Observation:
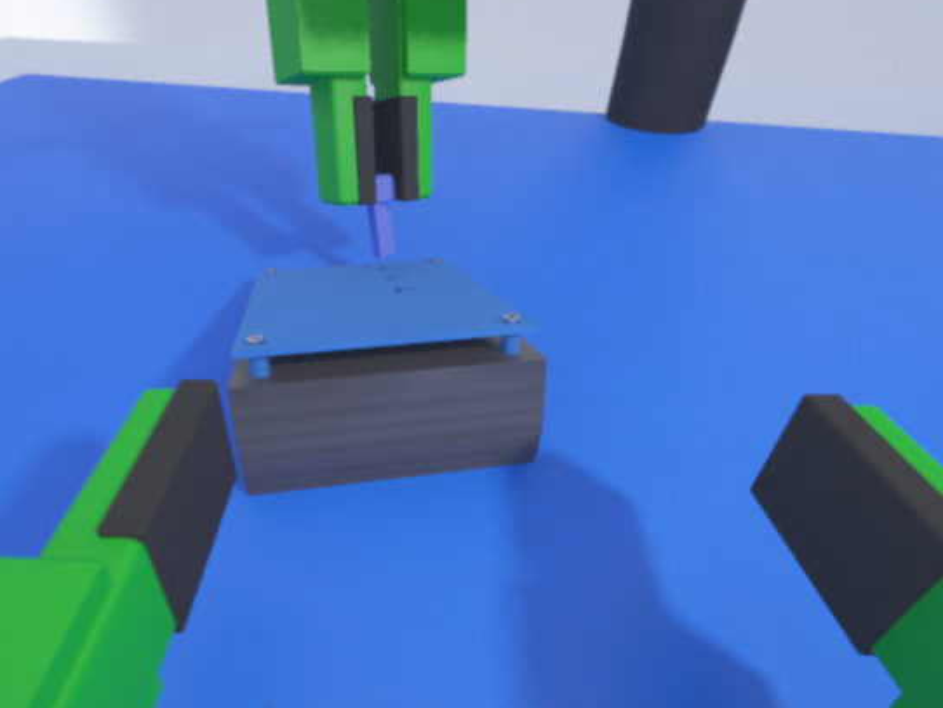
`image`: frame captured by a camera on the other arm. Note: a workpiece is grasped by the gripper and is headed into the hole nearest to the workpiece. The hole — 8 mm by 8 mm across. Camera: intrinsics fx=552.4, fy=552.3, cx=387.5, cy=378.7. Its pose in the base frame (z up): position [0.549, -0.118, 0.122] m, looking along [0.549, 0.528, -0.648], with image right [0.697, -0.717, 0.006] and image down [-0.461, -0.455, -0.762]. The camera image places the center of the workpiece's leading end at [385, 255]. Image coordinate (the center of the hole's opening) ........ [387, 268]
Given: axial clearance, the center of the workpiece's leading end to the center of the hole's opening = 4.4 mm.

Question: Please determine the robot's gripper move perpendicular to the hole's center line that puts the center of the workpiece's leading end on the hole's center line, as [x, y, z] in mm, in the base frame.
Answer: [-1.5, -2.3, 0.9]

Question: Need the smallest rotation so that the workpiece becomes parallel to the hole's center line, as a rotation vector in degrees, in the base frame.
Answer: [2, 5, -2]

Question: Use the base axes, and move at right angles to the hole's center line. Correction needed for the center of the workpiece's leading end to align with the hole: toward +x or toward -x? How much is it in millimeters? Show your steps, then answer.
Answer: Move to the right ≈ 0.5 mm, along [0.71, -0.70, 0.04]
Move away from the viewer ≈ -2.8 mm, along [0.68, 0.67, -0.31]
x: 0.5 × 0.71 + -2.8 × 0.68 = -1.5 mm
=> 1.5 mm -x

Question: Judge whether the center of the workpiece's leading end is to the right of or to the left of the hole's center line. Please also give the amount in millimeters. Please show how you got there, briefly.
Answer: Tip at [385, 255], hole at [387, 268]
Gap along the axis ≈ 4.4 mm
Pushed straight in, it lands at [386, 266]
Its miss has a component of 1.4 px to the left
Scale that way ≈ 2.49 px/mm
Offset = 1.4 / 2.49 = 0.6 mm
=> 0.6 mm left

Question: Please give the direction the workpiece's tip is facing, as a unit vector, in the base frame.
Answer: [-0.10, -0.29, -0.95]

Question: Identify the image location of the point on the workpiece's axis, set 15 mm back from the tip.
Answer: [380, 217]

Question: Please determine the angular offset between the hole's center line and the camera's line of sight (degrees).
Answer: 79

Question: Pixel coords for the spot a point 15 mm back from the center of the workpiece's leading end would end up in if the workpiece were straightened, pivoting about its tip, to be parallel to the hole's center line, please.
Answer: [383, 217]
